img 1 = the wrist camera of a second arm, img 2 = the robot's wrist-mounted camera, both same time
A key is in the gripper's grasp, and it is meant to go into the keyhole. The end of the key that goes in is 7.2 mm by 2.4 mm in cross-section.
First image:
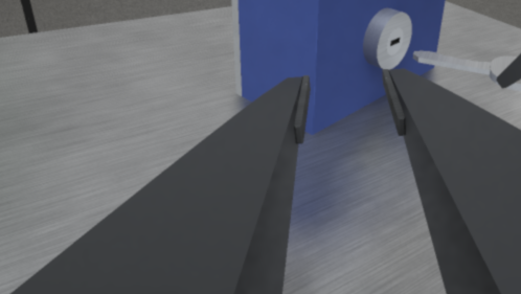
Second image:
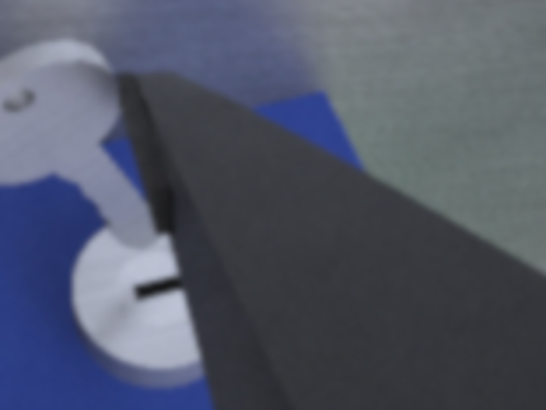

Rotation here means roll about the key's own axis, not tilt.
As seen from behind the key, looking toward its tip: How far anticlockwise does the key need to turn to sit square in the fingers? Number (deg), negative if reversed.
-20
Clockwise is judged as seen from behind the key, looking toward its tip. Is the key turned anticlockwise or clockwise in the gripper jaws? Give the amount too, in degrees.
anticlockwise, 20 deg
